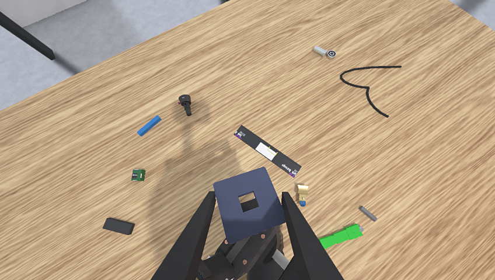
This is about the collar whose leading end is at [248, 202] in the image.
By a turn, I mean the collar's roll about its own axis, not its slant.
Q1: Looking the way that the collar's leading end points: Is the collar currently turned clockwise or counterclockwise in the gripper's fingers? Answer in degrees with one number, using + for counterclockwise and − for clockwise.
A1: 20
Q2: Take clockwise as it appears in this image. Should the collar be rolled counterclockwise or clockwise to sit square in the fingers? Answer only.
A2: clockwise
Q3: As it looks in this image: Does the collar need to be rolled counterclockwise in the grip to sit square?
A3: no
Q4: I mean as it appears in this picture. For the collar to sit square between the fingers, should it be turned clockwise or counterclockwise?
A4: clockwise
